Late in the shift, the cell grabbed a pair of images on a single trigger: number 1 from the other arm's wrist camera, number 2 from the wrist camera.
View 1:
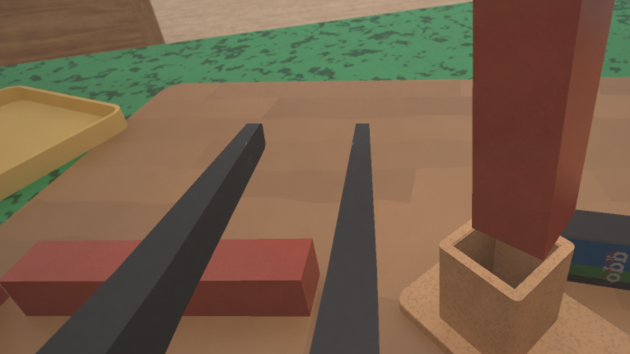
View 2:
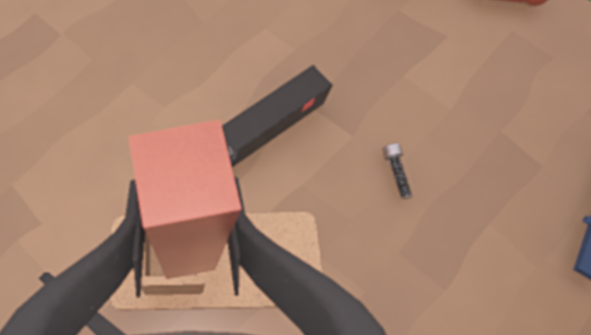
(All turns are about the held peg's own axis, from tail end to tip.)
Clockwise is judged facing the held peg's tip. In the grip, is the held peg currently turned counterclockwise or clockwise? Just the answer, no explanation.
Clockwise

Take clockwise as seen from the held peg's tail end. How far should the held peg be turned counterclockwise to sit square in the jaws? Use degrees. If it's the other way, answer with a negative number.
-9
